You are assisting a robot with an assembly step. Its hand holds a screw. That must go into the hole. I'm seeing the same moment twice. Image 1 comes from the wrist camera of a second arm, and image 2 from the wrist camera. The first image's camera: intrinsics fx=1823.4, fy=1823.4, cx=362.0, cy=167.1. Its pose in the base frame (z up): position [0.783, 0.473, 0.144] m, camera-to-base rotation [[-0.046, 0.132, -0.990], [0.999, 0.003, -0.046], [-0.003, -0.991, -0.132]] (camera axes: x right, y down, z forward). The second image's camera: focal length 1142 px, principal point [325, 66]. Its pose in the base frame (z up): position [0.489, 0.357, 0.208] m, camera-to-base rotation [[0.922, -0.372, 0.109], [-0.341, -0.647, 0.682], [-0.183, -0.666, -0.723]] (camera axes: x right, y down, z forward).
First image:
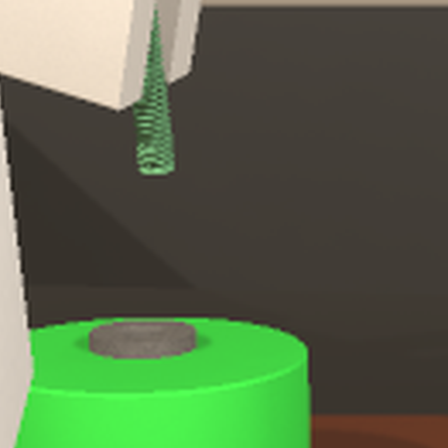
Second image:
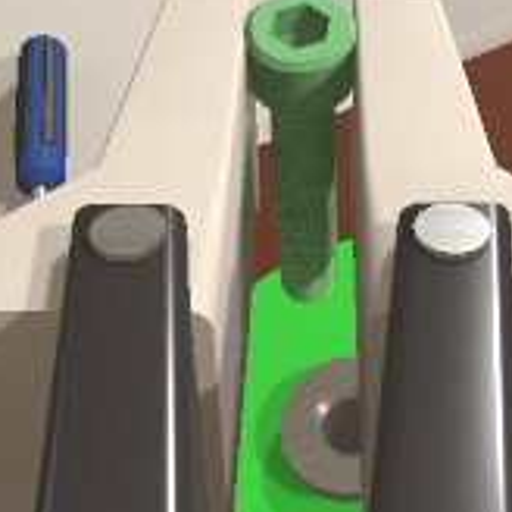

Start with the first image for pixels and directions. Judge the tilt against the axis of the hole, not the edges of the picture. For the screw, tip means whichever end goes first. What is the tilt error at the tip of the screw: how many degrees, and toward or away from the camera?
8.8° away from the camera
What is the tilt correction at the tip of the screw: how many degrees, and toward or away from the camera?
8.8° toward the camera
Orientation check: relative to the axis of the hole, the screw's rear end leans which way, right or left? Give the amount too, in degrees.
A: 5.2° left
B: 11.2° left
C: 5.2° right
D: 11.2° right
A
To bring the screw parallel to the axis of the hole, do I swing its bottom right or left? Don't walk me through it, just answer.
left
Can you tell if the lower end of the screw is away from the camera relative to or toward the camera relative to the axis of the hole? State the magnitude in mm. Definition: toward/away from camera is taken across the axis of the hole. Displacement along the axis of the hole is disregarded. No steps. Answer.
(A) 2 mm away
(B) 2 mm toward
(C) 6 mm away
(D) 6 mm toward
B
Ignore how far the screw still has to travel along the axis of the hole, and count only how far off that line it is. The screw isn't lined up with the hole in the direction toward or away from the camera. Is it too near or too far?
Too near
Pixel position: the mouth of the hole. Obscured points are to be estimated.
[143, 330]
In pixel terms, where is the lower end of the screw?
[157, 169]
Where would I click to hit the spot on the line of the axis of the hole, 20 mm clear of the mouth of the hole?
[140, 210]
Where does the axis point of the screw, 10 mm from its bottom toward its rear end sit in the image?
[150, 110]
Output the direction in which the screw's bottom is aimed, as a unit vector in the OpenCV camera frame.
[0.07, 0.95, 0.29]
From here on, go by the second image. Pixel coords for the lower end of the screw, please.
[307, 280]
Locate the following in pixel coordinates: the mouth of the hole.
[350, 421]
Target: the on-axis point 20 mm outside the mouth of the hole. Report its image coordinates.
[319, 339]
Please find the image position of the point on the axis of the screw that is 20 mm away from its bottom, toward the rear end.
[304, 164]
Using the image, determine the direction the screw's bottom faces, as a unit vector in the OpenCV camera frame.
[0.01, 0.68, 0.74]
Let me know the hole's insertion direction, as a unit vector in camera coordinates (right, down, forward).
[0.18, 0.67, 0.72]
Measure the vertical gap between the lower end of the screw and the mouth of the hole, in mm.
27
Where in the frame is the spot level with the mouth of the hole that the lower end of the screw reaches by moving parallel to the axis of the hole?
[350, 396]
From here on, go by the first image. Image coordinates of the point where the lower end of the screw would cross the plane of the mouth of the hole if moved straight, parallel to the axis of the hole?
[160, 332]
